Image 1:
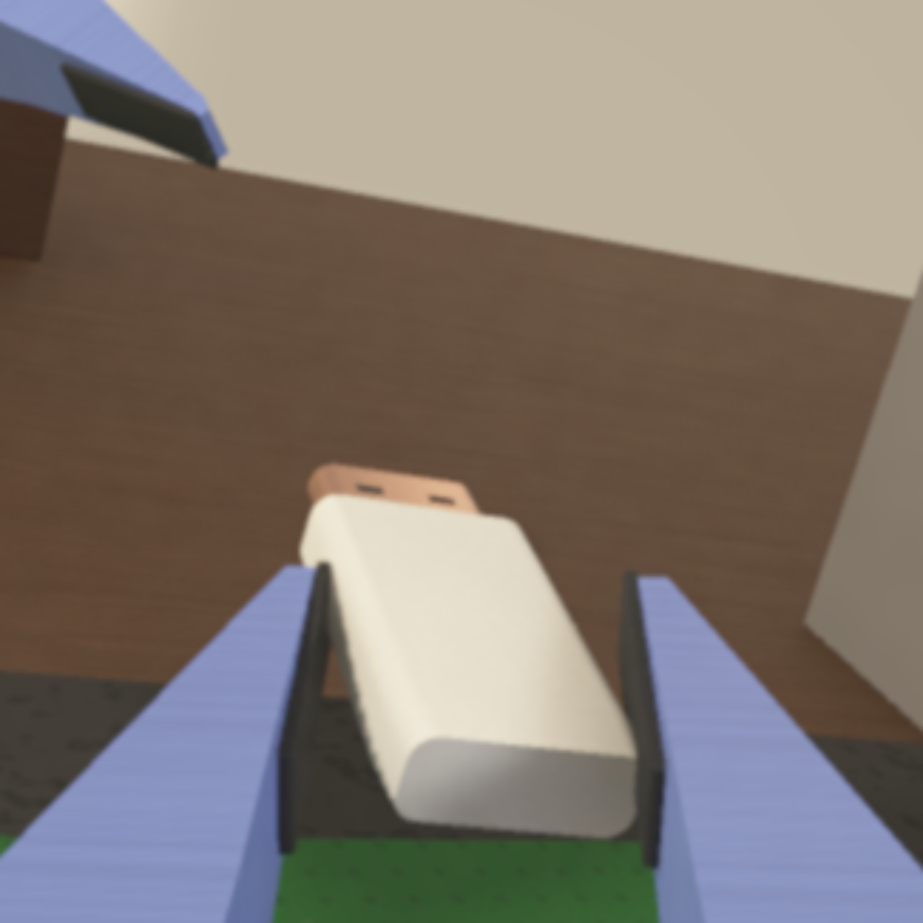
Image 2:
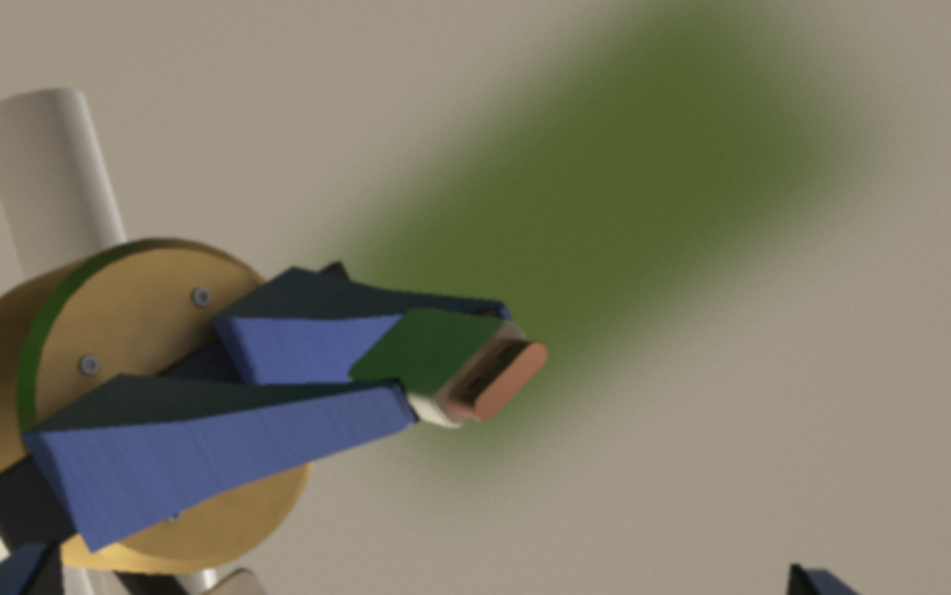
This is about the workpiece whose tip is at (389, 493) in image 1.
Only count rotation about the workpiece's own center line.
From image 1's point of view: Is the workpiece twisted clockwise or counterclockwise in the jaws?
clockwise

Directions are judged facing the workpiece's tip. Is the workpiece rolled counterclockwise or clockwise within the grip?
counterclockwise

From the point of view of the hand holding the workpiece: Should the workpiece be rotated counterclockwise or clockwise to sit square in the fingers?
counterclockwise
